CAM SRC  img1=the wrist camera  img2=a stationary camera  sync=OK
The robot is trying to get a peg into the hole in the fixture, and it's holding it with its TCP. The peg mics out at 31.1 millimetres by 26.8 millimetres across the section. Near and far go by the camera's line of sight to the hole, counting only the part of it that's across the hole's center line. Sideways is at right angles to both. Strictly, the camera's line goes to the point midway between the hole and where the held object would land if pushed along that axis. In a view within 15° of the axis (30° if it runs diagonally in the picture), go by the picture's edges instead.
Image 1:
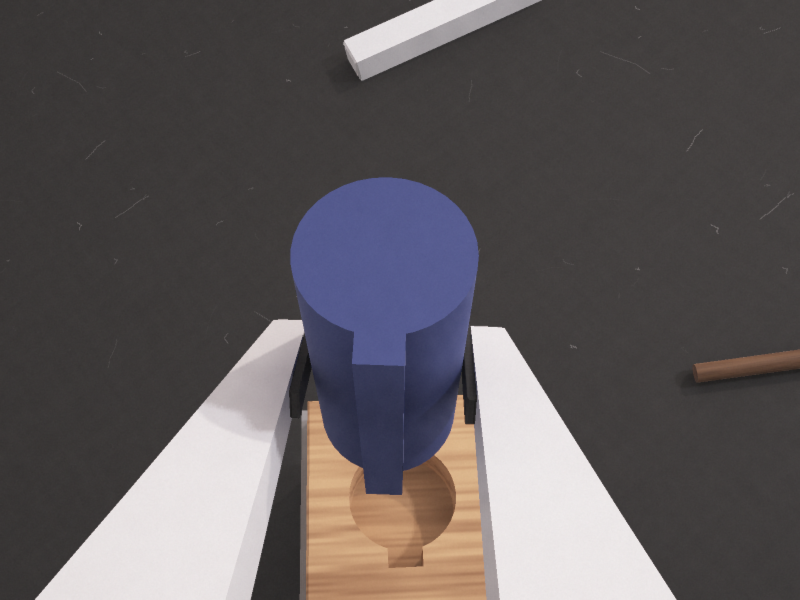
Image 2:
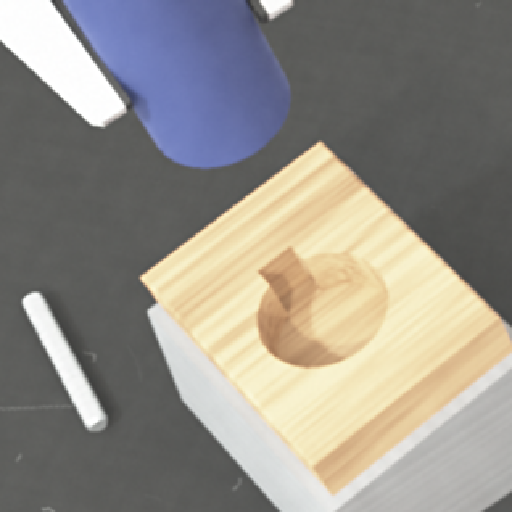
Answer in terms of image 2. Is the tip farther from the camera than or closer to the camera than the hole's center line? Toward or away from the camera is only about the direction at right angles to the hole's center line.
Farther
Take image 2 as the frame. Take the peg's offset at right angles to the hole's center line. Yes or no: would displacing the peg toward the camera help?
Yes
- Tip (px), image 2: [220, 108]
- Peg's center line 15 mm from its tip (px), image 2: [190, 57]
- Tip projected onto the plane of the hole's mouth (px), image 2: [331, 296]
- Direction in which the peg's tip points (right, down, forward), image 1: [0.00, 0.50, 0.87]
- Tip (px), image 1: [388, 408]
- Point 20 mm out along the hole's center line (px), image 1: [402, 472]
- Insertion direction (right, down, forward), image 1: [0.00, 0.50, 0.87]
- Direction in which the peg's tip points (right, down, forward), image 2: [0.14, 0.47, 0.87]
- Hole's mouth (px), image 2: [322, 309]
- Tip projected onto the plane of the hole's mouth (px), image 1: [390, 501]
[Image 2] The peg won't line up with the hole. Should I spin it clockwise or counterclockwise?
Spin it 4.9° counterclockwise.
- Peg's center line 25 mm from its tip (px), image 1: [386, 354]
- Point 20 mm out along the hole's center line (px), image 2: [290, 257]
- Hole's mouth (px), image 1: [402, 495]
